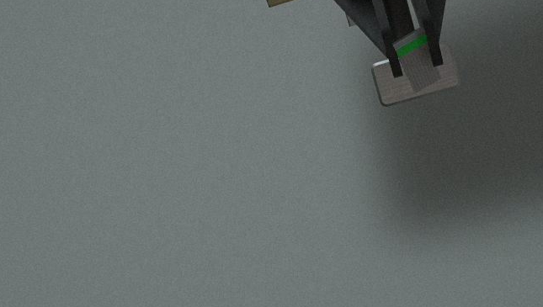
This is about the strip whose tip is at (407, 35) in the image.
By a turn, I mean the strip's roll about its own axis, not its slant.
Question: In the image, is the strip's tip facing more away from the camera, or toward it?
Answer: toward
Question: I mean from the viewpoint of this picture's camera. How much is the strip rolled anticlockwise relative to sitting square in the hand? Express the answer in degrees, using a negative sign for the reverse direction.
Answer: 14
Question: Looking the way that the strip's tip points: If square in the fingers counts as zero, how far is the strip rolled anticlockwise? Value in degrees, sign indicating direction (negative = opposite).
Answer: -14
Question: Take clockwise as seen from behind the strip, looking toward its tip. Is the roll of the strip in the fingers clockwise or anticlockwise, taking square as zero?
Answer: clockwise
